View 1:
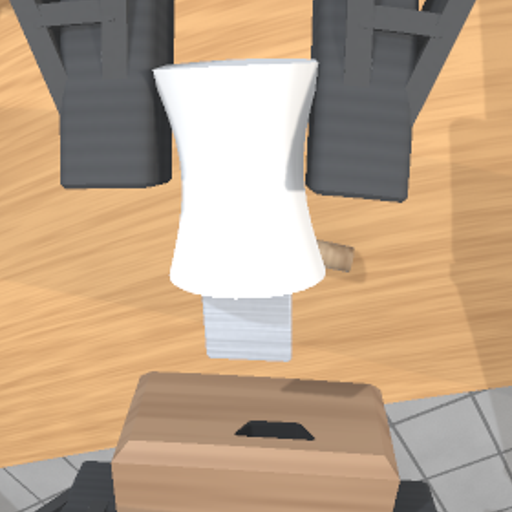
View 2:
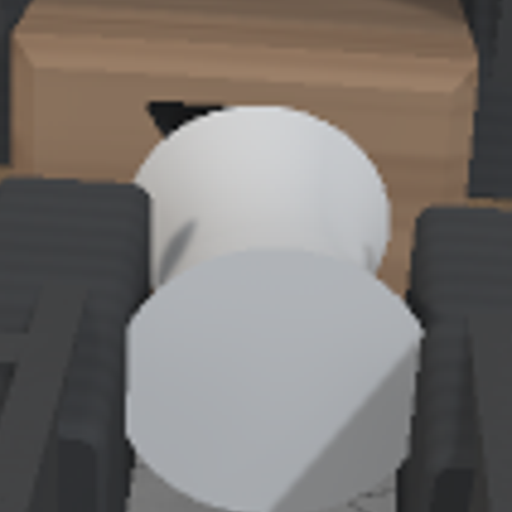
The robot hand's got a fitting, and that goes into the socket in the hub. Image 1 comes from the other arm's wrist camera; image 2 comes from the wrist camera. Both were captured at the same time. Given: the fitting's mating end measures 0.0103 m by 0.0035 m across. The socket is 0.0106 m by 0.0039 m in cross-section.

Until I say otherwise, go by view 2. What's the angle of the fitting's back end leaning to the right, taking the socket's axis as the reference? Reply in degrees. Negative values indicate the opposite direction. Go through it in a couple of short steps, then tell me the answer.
Tip at [252, 167]
30 mm back along its center line: [271, 351]
If it were straight, that would be at [234, 341]
The difference has a component of 37.8 px to the right
At about 17.49 px/mm, that's 37.8 / 17.49 = 2.2 mm
Its back end leans asin(2.2 / 30) = 4° that way, so its tip points to the left
Answer: 4
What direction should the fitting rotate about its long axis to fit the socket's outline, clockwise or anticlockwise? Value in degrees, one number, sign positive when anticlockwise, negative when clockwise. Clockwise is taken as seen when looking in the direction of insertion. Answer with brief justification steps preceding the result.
Across its tip, its midline runs from [187, 157] to [317, 177]
Matched to the socket, that would run from [187, 164] to [318, 169]
So it's rolled about 7° clockwise
Answer: 7
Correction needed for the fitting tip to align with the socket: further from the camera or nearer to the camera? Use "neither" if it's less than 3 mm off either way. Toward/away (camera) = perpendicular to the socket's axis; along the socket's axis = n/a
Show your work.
View 2: tip at [252, 167], socket at [211, 127]
View 1: tip at [250, 353], socket at [275, 429]
Let g be the gap along the axis, d the offset away from view 2's camera, and s the offset to the right in view 2
s ≈ 3.5 mm
In view 2 it looks 2.3 mm out along the axis: 0.31 g + 0.95 d - 0.04 s = 2.3
In view 1 it looks 9.0 mm out along the axis: 0.82 g + 0.57 d + 0.03 s = 9.0
Solving: g = 11.7 mm, d = -1.3 mm
Answer: neither
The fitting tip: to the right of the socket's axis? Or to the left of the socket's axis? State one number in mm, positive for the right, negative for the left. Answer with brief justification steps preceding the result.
Tip at [252, 167], socket at [211, 127]
Gap along the axis ≈ 11.9 mm
Pushed straight in, it lands at [257, 117]
Its miss has a component of 44.3 px to the right
Scale that way ≈ 12.61 px/mm
Offset = 44.3 / 12.61 = 3.5 mm
Answer: 3.5
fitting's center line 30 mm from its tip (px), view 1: [238, 102]
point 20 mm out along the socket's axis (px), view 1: [284, 290]
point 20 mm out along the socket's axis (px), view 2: [195, 217]
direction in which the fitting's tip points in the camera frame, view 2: [0.04, -0.40, 0.91]
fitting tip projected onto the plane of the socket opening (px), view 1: [247, 432]
